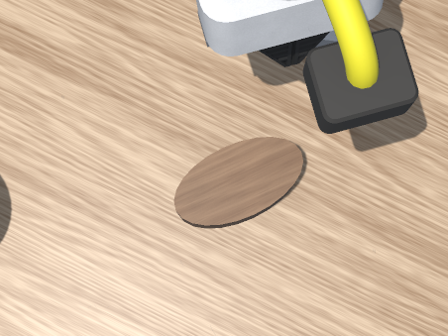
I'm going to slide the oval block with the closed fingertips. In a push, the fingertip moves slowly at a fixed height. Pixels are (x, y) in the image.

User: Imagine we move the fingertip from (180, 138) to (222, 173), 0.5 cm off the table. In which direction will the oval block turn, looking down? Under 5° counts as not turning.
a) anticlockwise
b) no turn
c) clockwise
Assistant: b
